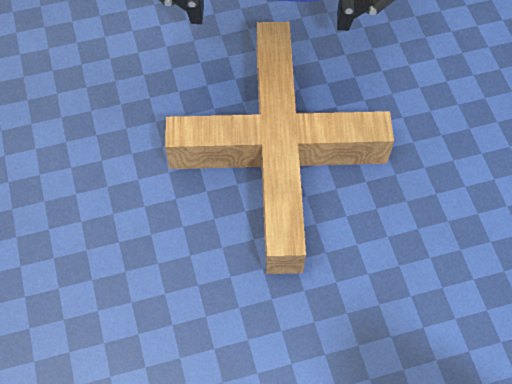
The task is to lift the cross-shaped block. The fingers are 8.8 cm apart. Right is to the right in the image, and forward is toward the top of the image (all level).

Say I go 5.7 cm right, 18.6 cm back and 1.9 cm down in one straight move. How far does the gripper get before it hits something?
About 6.3 cm
